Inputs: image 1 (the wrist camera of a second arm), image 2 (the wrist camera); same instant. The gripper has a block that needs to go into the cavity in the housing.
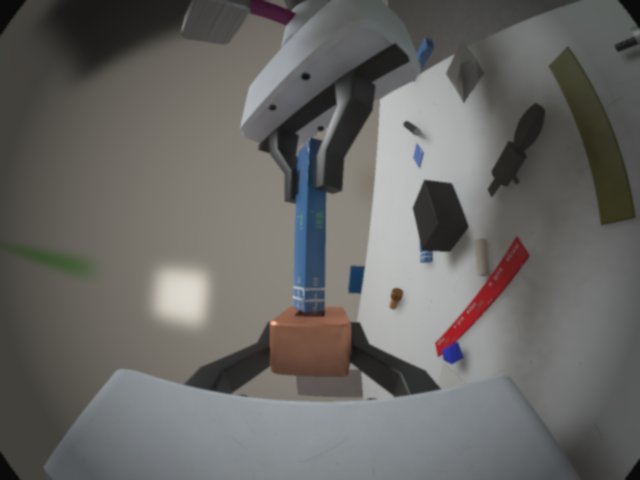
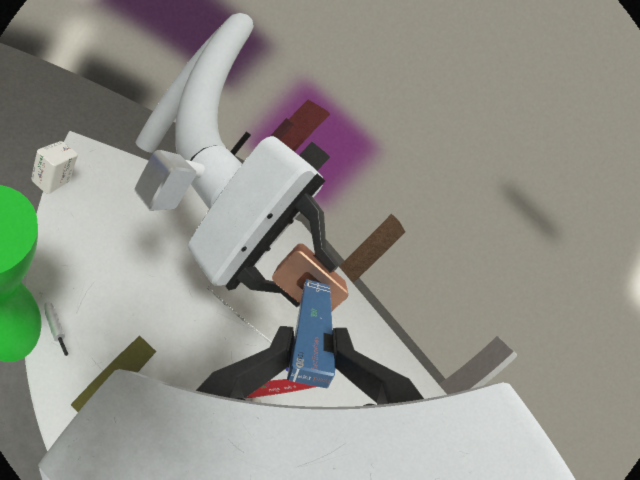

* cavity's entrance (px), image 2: x=311, y=286
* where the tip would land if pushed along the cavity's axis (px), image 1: x=308, y=311
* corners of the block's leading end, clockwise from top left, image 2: x=306, y=279, x=328, y=285, x=325, y=295, x=303, y=289
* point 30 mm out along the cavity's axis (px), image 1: x=311, y=250
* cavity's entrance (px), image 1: x=310, y=312
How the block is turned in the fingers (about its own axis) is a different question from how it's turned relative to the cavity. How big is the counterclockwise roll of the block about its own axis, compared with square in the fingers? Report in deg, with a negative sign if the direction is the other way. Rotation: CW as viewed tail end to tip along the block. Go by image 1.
-16.0
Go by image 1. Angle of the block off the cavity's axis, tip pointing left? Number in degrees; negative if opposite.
0.0
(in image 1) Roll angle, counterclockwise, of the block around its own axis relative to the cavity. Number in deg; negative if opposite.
26.2
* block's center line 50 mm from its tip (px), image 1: x=310, y=209
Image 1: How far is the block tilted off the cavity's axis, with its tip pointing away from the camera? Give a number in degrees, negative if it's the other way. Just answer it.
-0.2
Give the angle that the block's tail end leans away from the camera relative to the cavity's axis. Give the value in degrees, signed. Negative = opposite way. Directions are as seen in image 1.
0.2
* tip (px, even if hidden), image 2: x=316, y=287
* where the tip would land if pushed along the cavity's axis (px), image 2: x=316, y=287
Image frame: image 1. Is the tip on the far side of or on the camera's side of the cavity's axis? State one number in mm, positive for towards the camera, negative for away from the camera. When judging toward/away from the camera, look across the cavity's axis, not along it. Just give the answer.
-3.1
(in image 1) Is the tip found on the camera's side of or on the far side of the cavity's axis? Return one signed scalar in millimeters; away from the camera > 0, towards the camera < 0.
3.1
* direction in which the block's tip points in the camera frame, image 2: [0.00, -0.26, 0.97]
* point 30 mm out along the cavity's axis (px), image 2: x=309, y=307
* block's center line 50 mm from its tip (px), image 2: x=313, y=327
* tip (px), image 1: x=308, y=310
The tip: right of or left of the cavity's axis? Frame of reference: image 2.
right
